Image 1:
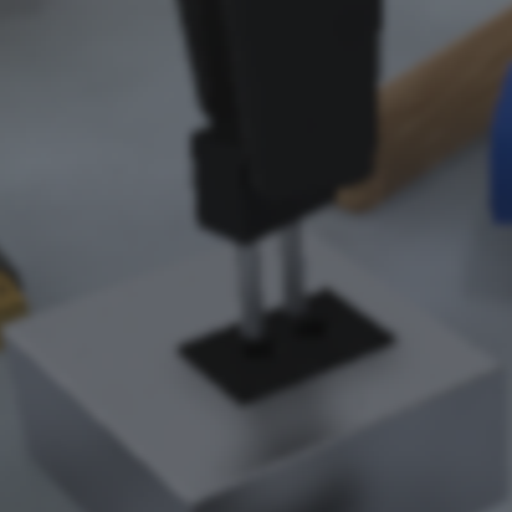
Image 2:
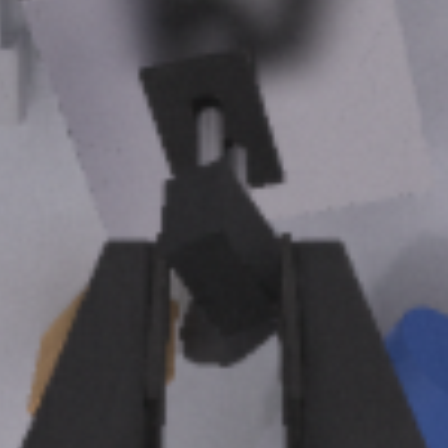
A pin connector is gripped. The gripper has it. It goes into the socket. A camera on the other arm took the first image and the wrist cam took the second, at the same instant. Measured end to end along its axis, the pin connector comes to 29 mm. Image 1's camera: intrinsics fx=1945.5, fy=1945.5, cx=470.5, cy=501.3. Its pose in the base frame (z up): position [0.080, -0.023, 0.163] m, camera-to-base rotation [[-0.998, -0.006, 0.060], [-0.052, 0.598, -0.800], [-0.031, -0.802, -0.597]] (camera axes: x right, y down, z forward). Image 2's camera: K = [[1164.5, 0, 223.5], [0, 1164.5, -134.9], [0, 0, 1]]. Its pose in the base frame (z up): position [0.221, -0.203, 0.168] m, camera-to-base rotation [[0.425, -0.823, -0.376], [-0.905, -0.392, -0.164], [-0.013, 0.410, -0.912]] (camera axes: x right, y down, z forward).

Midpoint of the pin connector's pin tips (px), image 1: [274, 319]
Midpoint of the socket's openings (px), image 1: [285, 337]
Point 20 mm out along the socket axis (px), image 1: [272, 206]
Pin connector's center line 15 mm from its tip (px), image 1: [268, 220]
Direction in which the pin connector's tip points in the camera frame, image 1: [0.00, 0.82, 0.58]
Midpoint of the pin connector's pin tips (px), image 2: [223, 135]
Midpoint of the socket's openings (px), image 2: [213, 131]
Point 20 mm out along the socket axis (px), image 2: [209, 222]
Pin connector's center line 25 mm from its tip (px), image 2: [223, 261]
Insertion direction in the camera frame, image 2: [0.01, -0.41, 0.91]
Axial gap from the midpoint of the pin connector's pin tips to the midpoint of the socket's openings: 2.2 mm
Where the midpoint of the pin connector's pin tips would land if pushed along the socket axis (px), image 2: [223, 126]
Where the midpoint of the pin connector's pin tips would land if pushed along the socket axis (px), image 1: [275, 333]

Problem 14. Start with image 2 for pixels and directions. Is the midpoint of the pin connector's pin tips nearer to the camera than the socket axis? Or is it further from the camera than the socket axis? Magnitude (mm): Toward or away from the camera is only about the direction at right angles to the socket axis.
Nearer, 1.0 mm

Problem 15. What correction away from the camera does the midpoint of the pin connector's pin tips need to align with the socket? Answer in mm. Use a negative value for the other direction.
1.0

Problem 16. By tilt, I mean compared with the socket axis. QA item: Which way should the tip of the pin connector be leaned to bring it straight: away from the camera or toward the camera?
The tip should be leaned 2° away from the camera.

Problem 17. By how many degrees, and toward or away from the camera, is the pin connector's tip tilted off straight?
2 degrees, toward the camera.

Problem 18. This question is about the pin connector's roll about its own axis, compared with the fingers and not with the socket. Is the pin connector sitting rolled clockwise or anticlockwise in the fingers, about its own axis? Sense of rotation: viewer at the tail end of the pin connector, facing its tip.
Anticlockwise

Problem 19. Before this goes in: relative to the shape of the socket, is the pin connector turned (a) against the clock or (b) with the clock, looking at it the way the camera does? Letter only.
a

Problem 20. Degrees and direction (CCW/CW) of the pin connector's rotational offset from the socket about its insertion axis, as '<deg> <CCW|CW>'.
14 CCW

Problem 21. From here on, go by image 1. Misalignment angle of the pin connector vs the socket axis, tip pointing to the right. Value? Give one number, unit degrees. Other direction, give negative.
-2

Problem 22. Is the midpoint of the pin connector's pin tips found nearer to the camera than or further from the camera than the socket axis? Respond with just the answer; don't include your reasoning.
Further

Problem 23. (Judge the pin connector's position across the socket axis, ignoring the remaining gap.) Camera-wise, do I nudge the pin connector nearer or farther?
nearer
